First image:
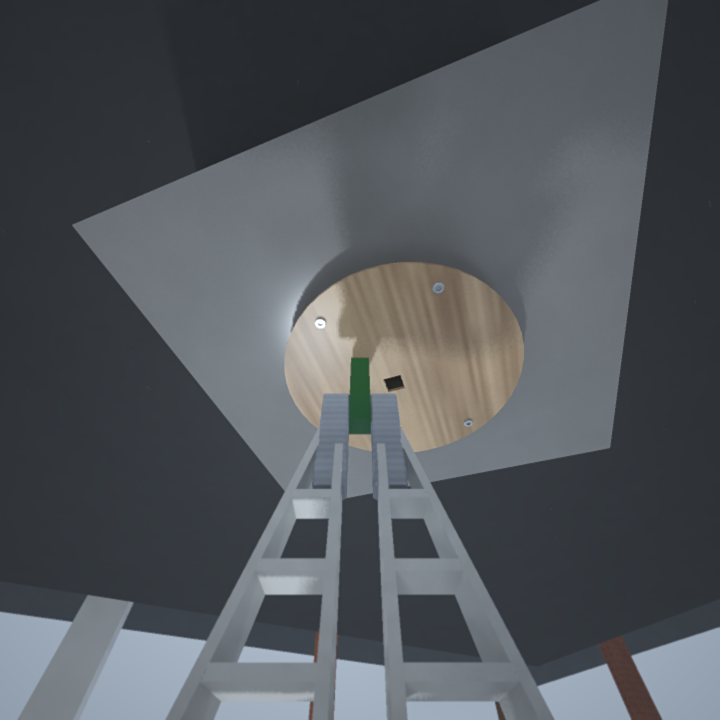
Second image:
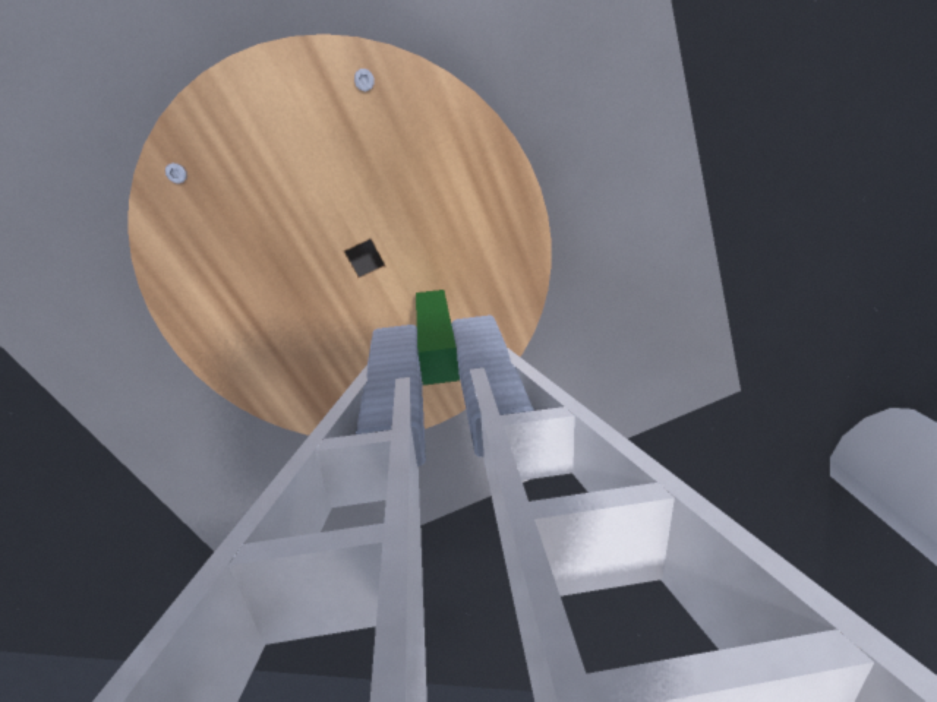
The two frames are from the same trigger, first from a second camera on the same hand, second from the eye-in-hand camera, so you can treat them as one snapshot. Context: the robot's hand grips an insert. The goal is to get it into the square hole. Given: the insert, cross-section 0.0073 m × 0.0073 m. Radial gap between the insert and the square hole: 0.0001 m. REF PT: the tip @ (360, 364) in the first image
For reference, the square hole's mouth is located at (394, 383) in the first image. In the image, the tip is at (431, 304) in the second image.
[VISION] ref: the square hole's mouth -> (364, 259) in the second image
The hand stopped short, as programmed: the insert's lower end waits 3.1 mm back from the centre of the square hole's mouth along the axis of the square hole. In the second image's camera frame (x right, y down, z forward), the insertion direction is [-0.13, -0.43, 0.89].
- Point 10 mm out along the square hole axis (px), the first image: (396, 399)
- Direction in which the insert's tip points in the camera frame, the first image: [0.00, -0.59, 0.81]
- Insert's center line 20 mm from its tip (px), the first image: (360, 397)
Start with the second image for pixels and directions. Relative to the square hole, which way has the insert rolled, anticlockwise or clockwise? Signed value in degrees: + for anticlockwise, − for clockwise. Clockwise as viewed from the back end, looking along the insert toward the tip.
-19
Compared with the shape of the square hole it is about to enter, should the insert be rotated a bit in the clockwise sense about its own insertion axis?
No
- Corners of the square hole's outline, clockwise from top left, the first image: (383, 379), (400, 375), (404, 388), (388, 392)
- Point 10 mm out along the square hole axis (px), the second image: (361, 270)
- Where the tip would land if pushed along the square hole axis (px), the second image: (431, 300)
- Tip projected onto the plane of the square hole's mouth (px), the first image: (360, 360)
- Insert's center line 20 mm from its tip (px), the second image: (435, 336)
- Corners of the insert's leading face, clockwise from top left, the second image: (415, 292), (444, 289), (447, 316), (419, 319)
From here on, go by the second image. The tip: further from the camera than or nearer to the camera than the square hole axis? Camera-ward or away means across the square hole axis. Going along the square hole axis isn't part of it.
Further
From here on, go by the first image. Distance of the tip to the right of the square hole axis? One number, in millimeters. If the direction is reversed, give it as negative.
-14.1
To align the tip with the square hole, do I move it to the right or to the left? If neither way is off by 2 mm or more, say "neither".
Right
